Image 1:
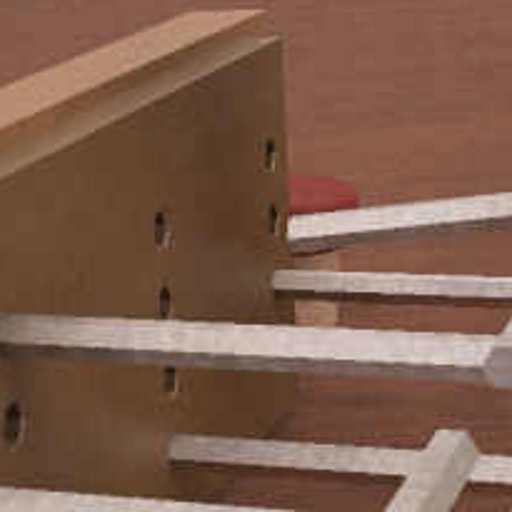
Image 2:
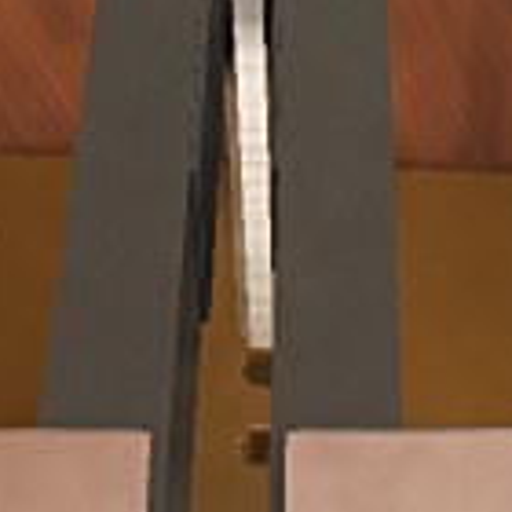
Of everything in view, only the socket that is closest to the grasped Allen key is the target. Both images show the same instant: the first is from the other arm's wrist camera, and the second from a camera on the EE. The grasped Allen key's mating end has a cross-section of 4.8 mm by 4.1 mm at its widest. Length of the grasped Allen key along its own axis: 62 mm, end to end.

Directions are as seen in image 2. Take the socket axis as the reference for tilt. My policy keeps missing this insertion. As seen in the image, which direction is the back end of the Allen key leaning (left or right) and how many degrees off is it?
Left, 2.9 degrees

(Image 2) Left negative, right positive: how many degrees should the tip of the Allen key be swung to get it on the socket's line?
-2.9°

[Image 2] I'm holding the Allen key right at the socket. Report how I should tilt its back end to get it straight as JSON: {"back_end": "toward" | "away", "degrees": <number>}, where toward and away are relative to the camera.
{"back_end": "away", "degrees": 6.8}

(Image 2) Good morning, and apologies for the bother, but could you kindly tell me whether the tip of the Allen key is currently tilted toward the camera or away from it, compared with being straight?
Away
